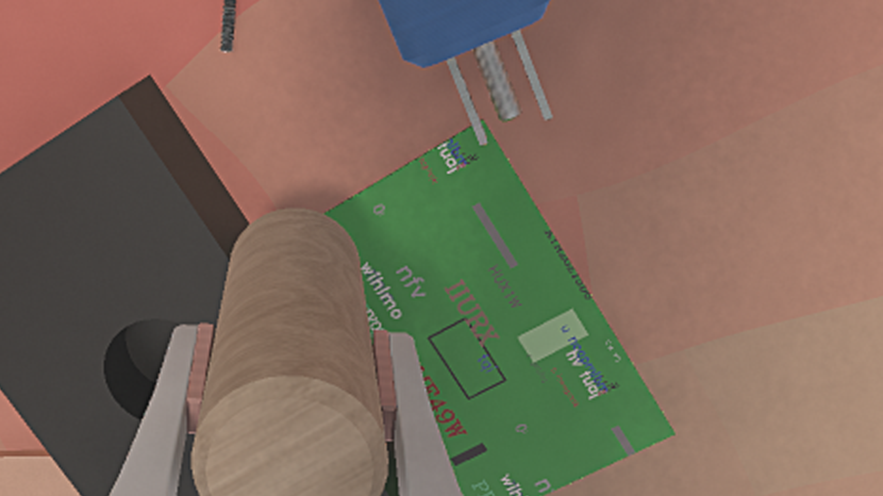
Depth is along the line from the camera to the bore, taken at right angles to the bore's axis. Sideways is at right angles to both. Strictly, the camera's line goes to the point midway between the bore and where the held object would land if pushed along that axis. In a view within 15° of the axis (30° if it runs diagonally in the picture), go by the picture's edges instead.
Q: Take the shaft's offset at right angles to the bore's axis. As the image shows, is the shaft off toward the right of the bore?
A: Yes
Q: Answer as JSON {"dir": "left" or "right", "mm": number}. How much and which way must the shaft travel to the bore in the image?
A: {"dir": "left", "mm": 14.9}
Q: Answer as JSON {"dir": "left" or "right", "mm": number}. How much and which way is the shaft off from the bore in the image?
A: {"dir": "right", "mm": 14.9}
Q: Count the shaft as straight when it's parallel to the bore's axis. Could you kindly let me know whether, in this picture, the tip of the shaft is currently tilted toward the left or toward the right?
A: The tip is tilted toward the left.
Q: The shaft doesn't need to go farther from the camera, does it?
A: Yes, it does.
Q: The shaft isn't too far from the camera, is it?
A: No, it isn't.
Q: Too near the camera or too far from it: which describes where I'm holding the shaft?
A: Too near the camera.
